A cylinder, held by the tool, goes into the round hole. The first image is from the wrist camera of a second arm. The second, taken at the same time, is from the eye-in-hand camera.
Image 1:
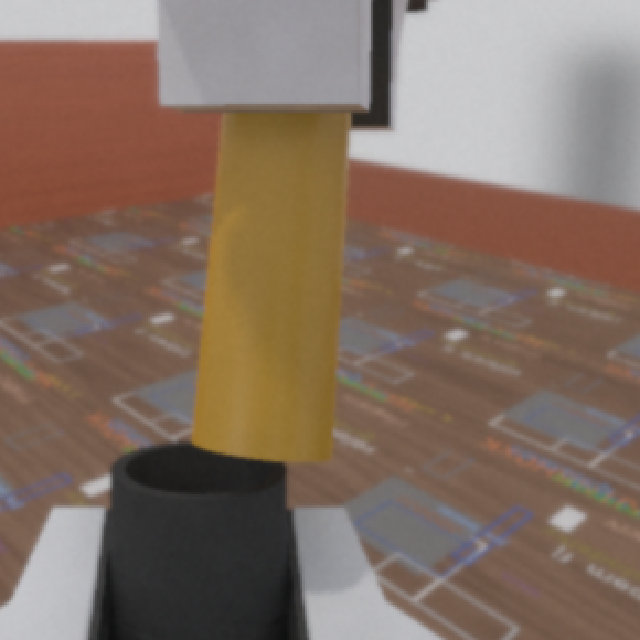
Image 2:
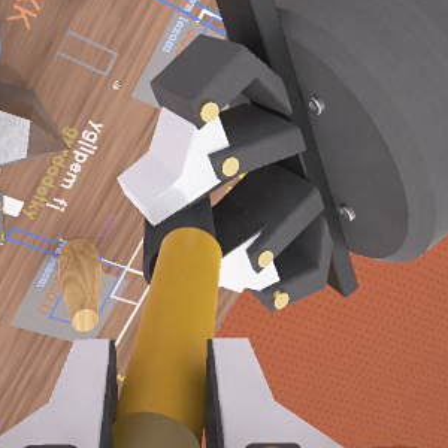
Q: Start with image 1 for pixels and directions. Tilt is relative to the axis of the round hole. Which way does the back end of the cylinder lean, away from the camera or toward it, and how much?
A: Away from the camera, 9.0 degrees.
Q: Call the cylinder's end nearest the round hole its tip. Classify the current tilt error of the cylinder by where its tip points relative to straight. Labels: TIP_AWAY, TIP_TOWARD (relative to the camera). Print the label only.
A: TIP_TOWARD
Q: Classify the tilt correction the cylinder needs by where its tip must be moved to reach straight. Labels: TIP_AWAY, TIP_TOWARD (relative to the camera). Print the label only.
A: TIP_AWAY
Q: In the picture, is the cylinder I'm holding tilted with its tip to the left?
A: Yes
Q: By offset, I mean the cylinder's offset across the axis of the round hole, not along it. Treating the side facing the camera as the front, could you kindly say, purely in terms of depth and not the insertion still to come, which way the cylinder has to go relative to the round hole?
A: Toward the back
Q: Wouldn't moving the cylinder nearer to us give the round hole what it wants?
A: No
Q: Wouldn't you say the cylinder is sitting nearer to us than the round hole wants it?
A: Yes
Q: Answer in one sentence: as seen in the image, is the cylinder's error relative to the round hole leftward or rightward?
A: Its error is rightward.
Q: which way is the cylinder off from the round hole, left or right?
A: right
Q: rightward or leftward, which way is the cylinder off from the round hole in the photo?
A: rightward
